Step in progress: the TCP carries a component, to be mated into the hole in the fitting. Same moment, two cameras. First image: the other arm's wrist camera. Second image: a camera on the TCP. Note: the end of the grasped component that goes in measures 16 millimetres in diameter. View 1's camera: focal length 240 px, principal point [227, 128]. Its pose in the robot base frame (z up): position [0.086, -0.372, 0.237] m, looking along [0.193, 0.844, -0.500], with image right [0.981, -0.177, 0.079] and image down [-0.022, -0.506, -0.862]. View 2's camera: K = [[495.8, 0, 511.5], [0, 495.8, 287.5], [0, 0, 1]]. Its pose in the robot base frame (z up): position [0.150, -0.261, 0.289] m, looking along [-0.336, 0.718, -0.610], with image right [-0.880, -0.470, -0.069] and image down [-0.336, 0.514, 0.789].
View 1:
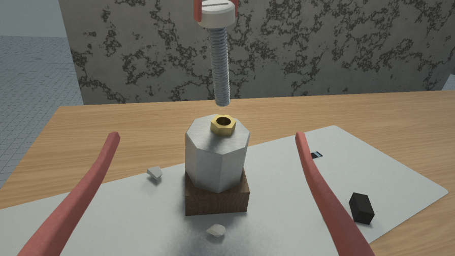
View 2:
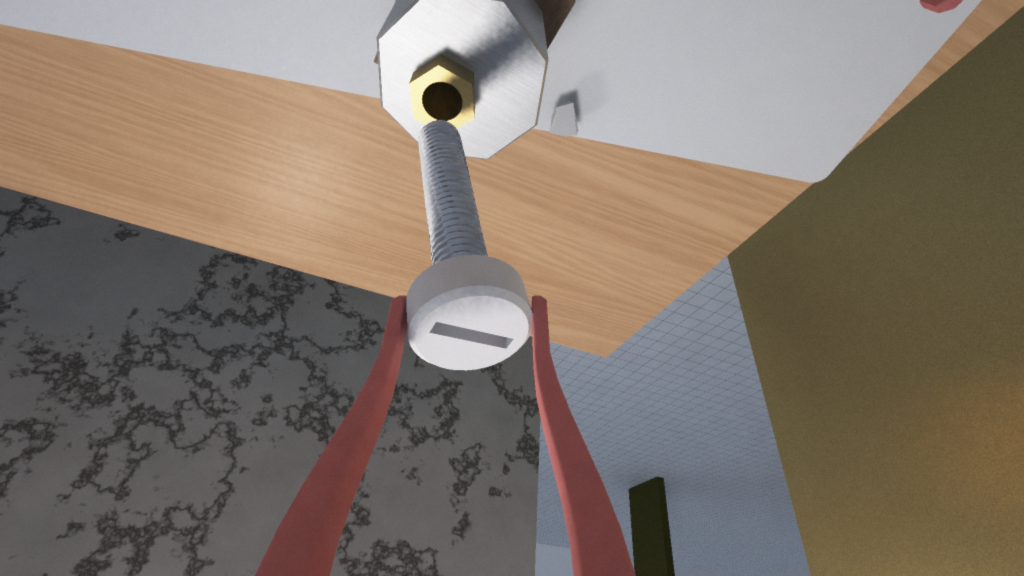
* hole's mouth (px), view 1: [223, 121]
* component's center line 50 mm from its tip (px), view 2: [453, 219]
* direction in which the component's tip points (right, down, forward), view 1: [0.05, 0.71, 0.70]
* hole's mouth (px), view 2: [442, 101]
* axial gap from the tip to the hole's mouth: 22.5 mm
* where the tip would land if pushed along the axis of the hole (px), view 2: [445, 111]
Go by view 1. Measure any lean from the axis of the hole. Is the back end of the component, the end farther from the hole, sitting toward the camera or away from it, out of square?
Toward the camera
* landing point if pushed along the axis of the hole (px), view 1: [220, 119]
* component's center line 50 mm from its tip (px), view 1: [219, 59]
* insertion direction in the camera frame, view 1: [-0.10, 0.78, 0.61]
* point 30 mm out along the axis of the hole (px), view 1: [226, 97]
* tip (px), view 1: [222, 102]
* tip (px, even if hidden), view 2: [439, 138]
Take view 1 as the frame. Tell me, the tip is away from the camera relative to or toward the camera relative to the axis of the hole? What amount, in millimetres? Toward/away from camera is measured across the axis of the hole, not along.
away, 2.4 mm
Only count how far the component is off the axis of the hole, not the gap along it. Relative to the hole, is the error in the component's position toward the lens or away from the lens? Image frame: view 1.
Away from the lens
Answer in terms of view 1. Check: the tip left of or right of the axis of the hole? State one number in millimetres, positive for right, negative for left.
-3.1
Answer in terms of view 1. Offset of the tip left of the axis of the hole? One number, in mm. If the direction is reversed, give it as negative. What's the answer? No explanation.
+3.1
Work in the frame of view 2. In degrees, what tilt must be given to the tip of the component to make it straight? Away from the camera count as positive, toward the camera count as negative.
-3°
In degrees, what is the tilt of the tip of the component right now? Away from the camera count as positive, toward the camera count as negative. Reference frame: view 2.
+3°
